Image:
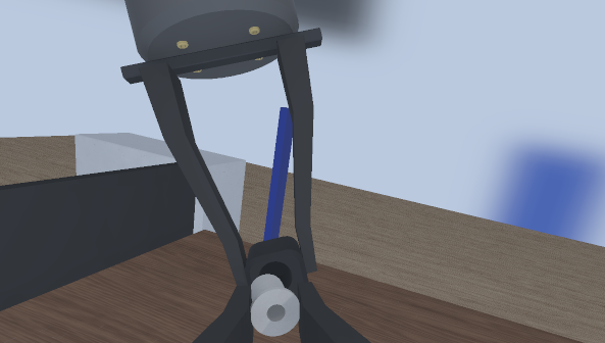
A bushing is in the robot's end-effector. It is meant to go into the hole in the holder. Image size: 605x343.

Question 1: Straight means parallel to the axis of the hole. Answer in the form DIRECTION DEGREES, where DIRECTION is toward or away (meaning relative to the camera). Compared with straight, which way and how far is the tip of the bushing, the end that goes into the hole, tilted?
toward 4
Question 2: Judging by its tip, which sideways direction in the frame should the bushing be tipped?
Right
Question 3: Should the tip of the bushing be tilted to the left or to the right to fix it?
The tip should be tilted to the right.
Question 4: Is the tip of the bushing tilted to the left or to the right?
The tip is tilted to the left.
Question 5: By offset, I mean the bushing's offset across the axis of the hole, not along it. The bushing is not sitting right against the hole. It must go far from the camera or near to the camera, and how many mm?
Far from the camera, by 4.4 mm.
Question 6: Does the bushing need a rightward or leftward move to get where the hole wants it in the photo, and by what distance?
Rightward, 4.0 mm
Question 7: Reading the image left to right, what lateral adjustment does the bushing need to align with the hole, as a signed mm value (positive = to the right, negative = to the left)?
+4.0 mm
